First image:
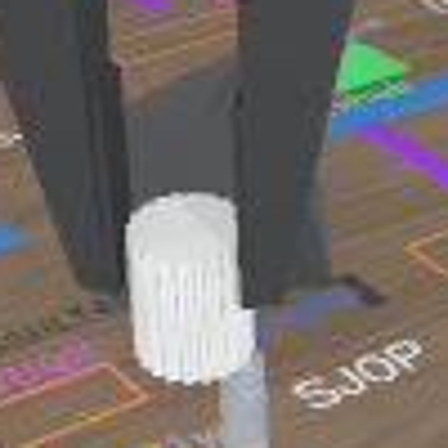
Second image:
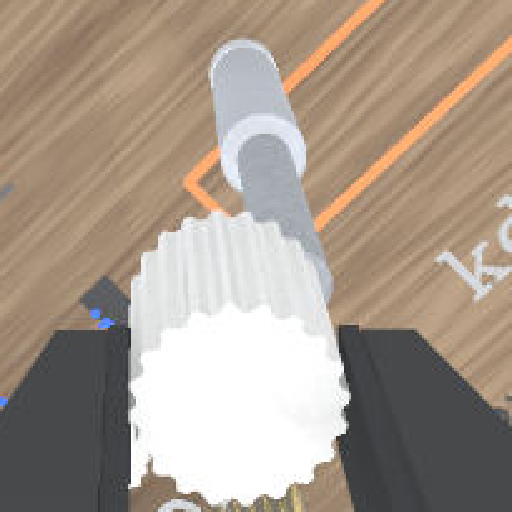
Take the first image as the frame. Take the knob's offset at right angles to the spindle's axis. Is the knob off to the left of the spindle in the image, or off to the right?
It's off to the left.
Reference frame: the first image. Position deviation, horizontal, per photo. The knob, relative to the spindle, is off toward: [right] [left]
Left
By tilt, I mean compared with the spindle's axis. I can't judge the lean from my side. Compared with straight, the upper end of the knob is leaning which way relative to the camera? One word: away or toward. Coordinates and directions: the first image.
toward
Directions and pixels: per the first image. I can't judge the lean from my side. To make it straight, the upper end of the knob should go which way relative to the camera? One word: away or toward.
away
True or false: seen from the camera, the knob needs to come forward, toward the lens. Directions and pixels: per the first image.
True
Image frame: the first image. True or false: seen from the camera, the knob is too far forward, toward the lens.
False
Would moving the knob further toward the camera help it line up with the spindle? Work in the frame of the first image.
Yes
